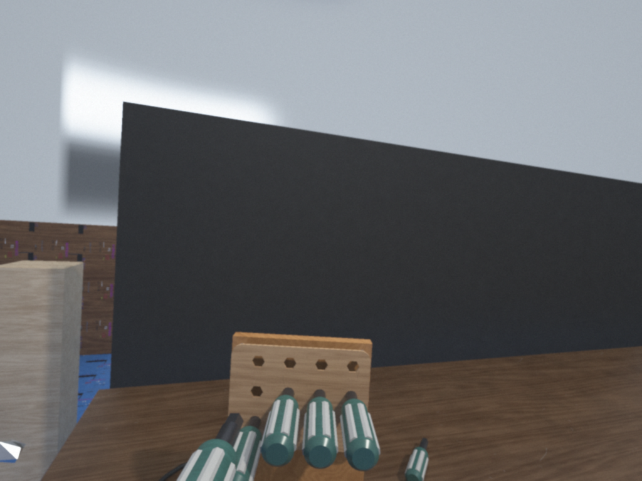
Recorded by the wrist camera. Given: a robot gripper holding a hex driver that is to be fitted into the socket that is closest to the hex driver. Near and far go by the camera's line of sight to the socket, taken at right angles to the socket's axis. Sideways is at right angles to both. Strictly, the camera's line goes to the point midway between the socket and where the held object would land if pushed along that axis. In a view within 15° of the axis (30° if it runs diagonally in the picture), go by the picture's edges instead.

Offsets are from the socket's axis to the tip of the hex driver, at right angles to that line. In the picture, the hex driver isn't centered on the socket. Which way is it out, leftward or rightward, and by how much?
Rightward, 2 mm
